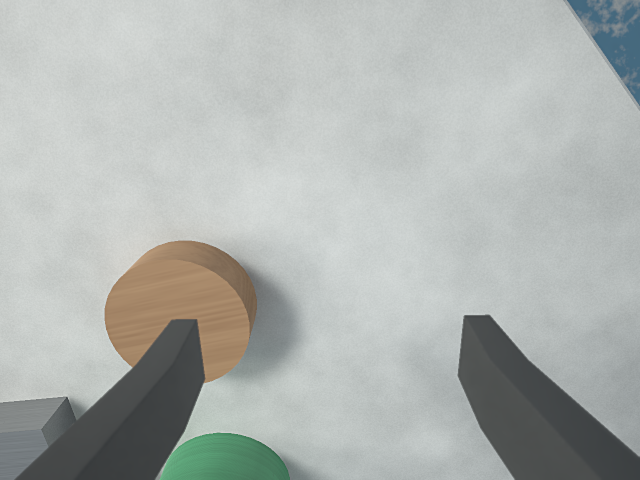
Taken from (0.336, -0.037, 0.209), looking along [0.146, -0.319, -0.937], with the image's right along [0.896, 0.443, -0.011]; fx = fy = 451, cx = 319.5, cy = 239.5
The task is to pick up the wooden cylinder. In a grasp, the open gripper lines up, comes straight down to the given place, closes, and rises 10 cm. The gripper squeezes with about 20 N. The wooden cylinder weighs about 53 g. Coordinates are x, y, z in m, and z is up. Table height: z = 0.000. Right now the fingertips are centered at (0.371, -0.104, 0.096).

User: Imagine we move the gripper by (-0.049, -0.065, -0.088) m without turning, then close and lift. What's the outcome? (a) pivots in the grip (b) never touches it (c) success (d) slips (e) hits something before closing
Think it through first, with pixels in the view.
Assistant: Open fingertips: (109, 310) and (258, 308)
Their height above the table: 0.008 m
Way in: clear.
The fingers overlap it by 0.016 m from their tips.
Width at the pads: 0.068 m
Once gripped, the pads press on it head-on.
Weight: about 53 g
Center of mass: (184, 313), 0.000 m horizontally from the middle of where it's gripped
The pads can hold that.
Answer: c

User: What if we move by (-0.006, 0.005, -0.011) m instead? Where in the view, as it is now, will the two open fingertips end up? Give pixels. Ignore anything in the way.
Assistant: (197, 308) and (441, 304)

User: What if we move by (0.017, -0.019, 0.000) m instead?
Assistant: (231, 416) and (474, 414)

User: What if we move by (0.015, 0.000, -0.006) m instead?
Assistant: (251, 357) and (496, 354)
